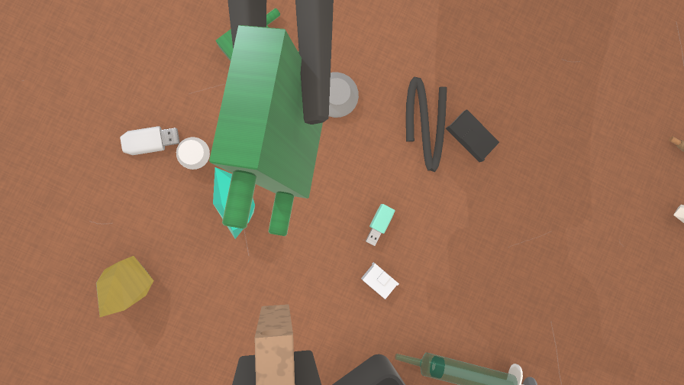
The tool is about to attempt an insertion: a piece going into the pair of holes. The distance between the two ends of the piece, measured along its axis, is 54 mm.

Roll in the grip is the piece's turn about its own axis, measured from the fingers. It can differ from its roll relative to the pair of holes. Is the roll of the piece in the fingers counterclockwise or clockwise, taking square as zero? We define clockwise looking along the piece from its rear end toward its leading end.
counterclockwise

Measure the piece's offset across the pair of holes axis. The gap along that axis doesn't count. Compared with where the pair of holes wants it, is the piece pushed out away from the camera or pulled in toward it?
Pushed out

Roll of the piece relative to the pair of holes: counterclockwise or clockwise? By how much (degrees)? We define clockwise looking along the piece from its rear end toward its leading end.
18° clockwise

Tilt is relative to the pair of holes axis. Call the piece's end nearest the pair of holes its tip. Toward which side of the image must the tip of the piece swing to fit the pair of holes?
Right

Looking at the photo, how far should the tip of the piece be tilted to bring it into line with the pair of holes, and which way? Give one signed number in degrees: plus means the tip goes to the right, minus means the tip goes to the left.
13°

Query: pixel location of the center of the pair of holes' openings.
[274, 318]

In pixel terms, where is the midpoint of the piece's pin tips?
[258, 231]

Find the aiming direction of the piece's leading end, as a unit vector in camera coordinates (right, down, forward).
[-0.17, 0.98, -0.12]

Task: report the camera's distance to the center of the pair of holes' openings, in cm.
14.2 cm

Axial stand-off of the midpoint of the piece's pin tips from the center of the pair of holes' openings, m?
0.027 m

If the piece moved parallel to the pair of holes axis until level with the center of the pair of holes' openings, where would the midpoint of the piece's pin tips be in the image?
[260, 317]
